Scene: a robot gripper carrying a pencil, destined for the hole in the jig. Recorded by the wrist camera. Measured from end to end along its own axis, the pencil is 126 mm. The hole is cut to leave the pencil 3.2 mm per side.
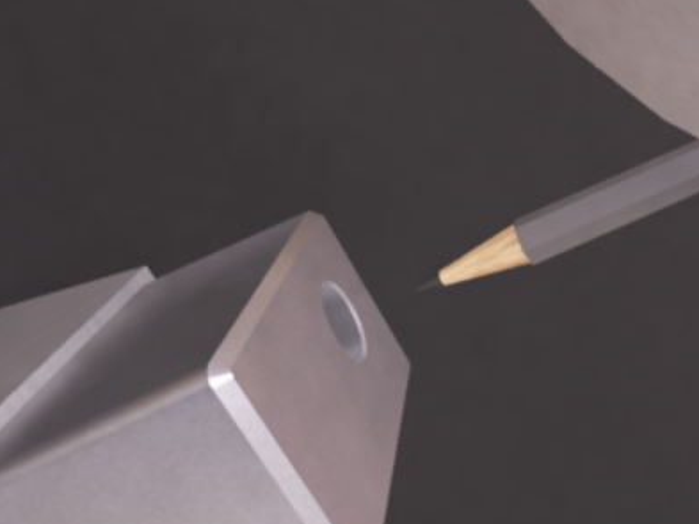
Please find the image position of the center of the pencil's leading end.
(415, 289)

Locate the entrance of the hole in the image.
(344, 320)

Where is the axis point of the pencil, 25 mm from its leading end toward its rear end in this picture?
(530, 239)

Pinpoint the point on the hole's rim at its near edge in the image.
(331, 326)

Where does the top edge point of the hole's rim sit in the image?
(327, 283)

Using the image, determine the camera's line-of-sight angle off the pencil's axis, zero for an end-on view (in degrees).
70.0

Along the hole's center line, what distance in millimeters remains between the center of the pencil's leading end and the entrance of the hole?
14.8 mm

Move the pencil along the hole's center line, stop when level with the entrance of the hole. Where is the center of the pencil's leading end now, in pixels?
(345, 322)

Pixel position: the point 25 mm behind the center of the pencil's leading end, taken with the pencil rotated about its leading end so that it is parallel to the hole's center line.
(531, 235)

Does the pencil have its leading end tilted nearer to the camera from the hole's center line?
no

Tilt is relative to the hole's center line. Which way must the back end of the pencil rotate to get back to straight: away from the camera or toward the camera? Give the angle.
Away from the camera, 7.1°

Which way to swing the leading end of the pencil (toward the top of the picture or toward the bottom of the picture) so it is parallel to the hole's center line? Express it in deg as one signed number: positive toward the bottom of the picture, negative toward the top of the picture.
1.4
